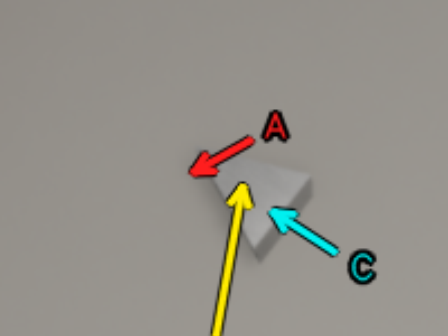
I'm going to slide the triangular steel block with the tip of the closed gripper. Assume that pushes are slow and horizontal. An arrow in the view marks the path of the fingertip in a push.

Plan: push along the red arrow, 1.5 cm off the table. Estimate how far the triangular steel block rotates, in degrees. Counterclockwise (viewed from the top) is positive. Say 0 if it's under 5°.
22
